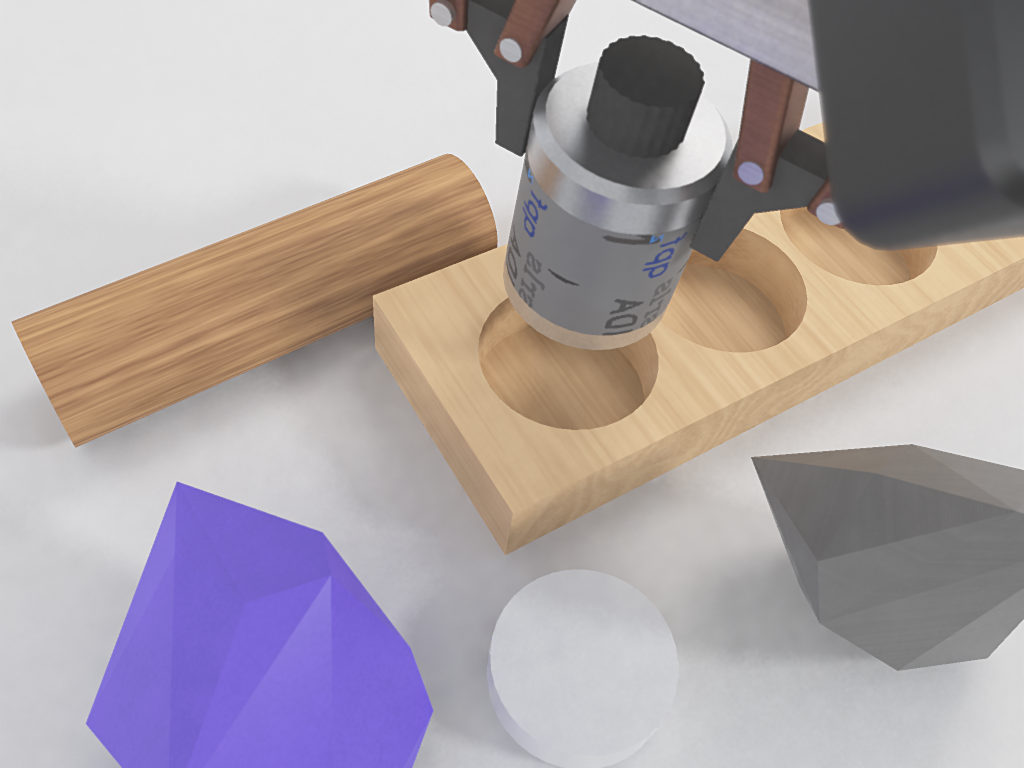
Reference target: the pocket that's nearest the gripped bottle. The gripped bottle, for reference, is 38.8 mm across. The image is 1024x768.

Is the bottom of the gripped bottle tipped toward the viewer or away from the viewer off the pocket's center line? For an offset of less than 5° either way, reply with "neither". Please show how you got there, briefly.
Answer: If it were straight, the gripped bottle would be seen about 41° from end-on
It's seen about 40° from end-on
Its top leans 41 - 40 = 1° toward the viewer, so its bottom points away from the viewer
Answer: neither

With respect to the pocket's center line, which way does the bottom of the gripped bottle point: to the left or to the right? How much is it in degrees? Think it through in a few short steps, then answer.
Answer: Bottom at (584, 286)
50 mm back along its center line: (636, 121)
If it were straight, that would be at (623, 115)
The difference has a component of 14.1 px to the right
At about 5.29 px/mm, that's 14.1 / 5.29 = 2.7 mm
Its top leans asin(2.7 / 50) = 3° that way, so its bottom points to the left
Answer: 3° left

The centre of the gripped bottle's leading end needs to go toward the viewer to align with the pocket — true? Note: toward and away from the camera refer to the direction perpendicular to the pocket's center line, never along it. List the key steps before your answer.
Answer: Bottom at (584, 286), pocket at (568, 352)
Gap along the axis ≈ 15.2 mm
Pushed straight in, it lands at (575, 326)
Its miss has a component of 27.1 px away from the viewer
Scale that way ≈ 3.26 px/mm
Offset = 27.1 / 3.26 = 8.3 mm
Answer: yes
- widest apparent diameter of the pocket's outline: 181 px
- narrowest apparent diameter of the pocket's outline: 144 px
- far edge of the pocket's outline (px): (583, 285)
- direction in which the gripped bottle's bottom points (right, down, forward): [-0.13, 0.54, 0.83]
